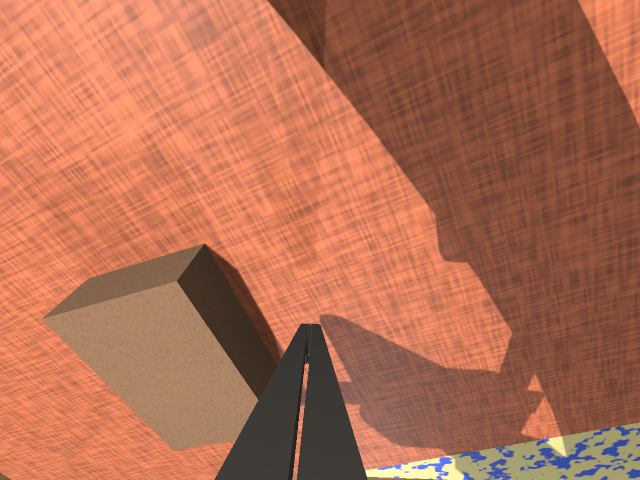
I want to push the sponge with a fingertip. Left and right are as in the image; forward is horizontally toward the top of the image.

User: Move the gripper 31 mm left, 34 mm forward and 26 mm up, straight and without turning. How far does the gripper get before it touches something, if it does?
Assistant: All the way

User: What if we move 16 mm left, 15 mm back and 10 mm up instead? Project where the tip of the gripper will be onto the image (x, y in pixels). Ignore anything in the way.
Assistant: (276, 365)

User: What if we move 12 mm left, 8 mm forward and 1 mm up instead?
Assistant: (283, 315)

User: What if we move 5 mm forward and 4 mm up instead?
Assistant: (309, 326)
